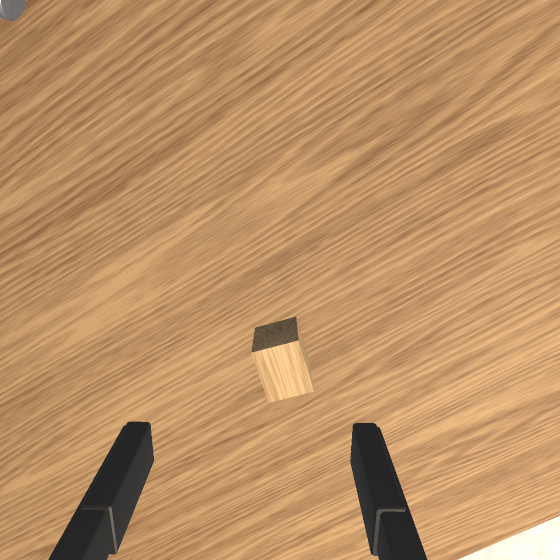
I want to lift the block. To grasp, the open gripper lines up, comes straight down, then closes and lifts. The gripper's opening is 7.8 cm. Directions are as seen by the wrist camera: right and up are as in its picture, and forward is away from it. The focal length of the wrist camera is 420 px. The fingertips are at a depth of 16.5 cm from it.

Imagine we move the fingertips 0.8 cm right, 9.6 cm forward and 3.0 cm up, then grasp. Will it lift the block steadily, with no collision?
Yes.

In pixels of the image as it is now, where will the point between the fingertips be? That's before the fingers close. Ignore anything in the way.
(275, 335)
